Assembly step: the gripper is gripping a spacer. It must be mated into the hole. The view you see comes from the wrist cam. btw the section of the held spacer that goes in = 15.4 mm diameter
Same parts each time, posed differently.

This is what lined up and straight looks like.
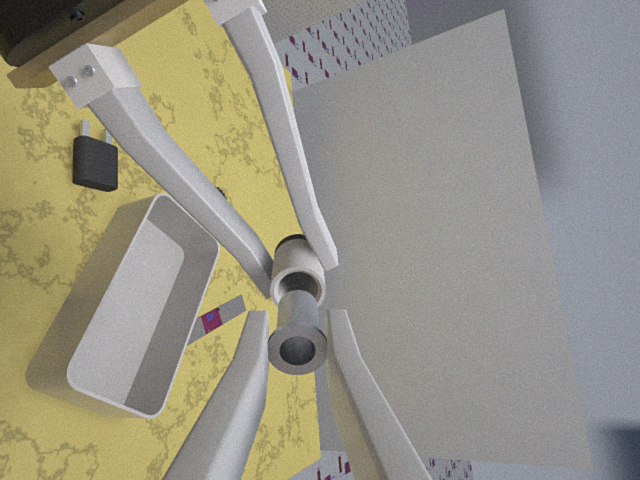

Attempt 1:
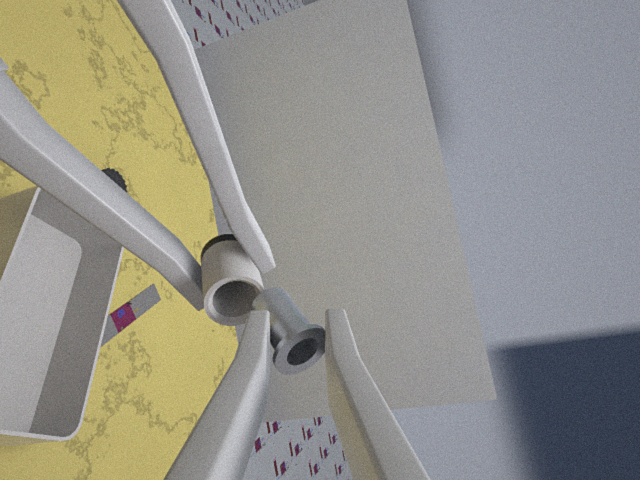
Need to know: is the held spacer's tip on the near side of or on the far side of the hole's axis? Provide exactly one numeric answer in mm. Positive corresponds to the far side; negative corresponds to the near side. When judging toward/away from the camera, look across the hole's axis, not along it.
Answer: 3.0
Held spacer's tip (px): (269, 303)
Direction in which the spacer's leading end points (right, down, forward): [-0.51, -0.51, 0.69]

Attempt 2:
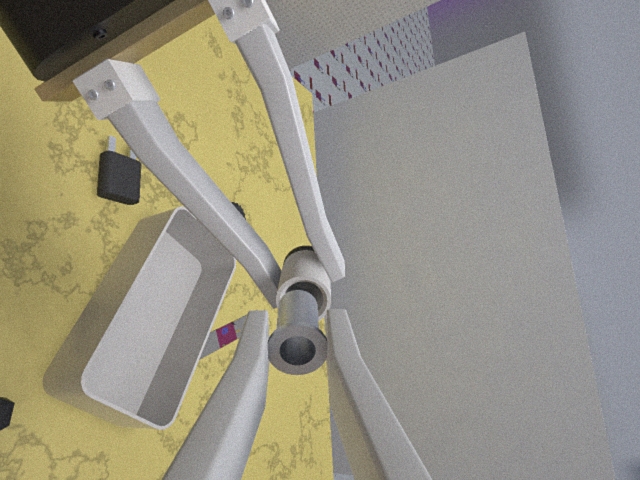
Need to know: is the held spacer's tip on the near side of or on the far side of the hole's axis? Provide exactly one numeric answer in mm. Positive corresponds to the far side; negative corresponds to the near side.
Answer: -3.6
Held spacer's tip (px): (297, 307)
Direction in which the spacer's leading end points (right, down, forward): [-0.04, -0.41, 0.91]
